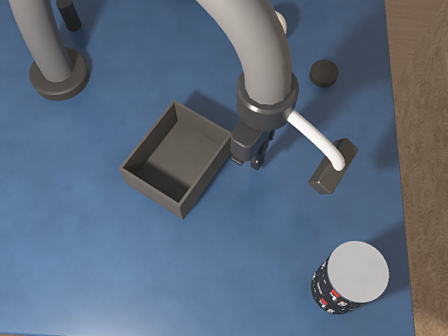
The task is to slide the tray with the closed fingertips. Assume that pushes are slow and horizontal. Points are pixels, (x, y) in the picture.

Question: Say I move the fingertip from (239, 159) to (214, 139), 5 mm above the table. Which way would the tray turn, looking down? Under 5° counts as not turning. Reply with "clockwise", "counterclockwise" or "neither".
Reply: counterclockwise
